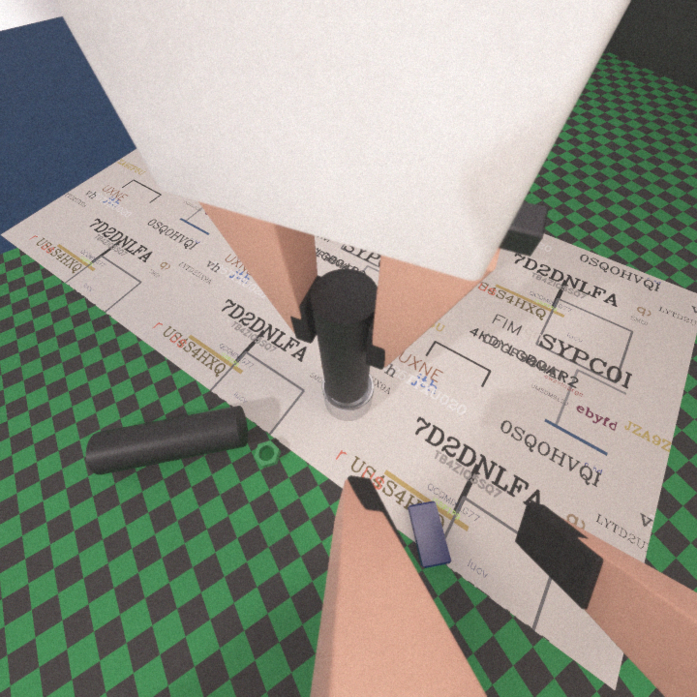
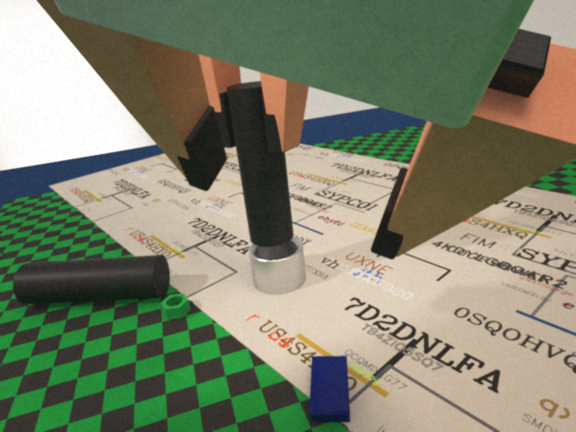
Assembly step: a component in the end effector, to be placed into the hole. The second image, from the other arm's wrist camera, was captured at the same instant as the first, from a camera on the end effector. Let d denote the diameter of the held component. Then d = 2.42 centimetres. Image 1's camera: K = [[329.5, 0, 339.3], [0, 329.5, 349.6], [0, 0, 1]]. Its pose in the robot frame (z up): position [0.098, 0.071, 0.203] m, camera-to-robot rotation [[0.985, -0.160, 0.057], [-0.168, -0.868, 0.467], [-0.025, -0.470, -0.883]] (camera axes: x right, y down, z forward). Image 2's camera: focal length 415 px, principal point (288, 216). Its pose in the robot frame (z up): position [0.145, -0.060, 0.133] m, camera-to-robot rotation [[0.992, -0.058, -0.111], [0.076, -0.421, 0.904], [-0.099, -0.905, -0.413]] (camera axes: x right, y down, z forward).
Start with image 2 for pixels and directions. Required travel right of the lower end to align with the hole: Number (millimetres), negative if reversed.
1

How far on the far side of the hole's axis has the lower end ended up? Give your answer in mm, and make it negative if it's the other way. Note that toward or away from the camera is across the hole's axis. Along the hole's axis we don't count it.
-1

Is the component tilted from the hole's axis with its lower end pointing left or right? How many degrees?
0°
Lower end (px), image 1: (346, 382)
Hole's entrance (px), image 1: (347, 385)
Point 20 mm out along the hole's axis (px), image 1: (347, 371)
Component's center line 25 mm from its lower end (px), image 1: (346, 363)
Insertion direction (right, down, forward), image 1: [0.03, 0.47, 0.88]
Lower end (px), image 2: (271, 236)
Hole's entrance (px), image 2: (275, 246)
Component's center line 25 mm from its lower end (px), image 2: (266, 194)
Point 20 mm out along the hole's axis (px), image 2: (271, 214)
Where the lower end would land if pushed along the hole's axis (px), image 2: (273, 247)
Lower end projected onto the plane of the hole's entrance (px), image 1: (346, 387)

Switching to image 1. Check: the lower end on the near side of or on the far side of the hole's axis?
Near side
